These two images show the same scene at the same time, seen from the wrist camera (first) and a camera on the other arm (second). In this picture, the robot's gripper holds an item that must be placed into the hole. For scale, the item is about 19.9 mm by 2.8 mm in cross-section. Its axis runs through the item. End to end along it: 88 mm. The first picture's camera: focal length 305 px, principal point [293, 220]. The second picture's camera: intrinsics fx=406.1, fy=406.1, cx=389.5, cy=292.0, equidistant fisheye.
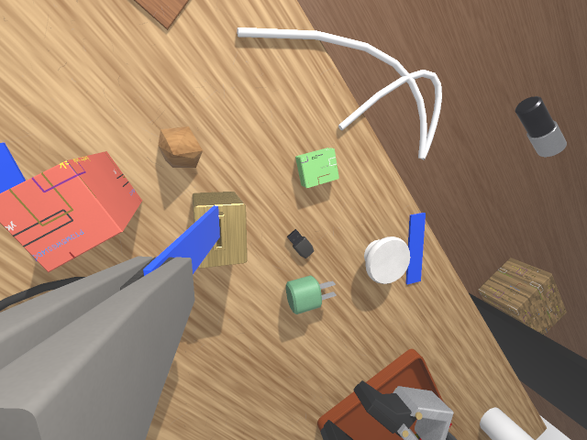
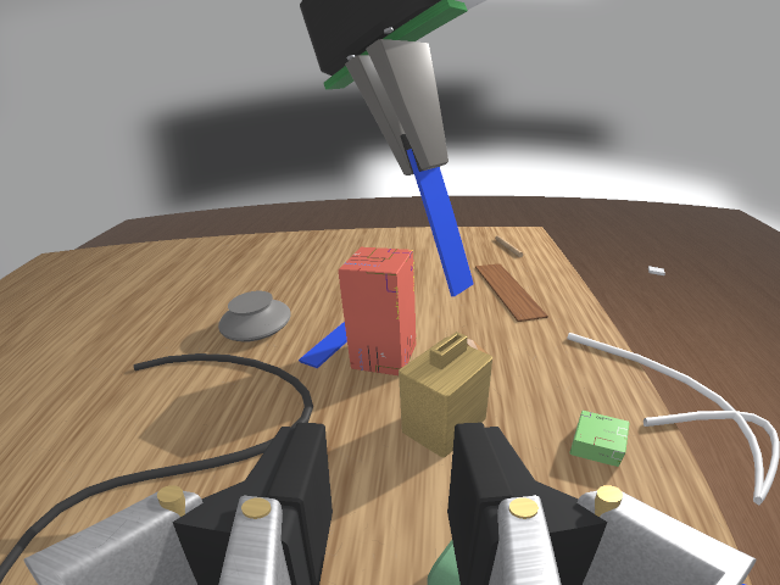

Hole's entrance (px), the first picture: [218, 233]
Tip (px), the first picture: [216, 221]
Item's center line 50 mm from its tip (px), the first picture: [188, 253]
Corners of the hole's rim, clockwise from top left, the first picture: [215, 219], [220, 219], [221, 246], [217, 247]
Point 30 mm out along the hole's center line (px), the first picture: [223, 247]
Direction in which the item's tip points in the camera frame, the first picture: [0.01, -0.28, 0.96]
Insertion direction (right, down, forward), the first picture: [-0.32, -0.26, 0.91]
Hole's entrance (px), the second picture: [449, 342]
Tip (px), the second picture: [462, 290]
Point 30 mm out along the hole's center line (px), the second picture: [450, 298]
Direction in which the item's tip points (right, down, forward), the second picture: [0.30, 0.93, 0.22]
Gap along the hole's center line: 27.5 mm
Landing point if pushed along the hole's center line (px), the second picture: [461, 329]
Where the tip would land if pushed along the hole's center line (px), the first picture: [213, 210]

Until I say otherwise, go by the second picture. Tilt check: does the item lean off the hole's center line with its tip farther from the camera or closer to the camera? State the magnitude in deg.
Closer, 11°

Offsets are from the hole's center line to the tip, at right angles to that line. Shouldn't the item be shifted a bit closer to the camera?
Yes

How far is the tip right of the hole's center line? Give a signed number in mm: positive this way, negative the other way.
+7.3

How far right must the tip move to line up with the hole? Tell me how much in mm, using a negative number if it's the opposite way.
-7.3

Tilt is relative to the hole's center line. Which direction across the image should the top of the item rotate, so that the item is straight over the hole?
Right

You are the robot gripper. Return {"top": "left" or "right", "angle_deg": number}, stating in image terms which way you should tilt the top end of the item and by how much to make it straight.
{"top": "right", "angle_deg": 16}

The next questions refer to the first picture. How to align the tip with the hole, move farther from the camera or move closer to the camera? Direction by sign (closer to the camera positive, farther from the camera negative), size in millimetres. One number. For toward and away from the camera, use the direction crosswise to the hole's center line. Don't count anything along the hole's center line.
-16.8
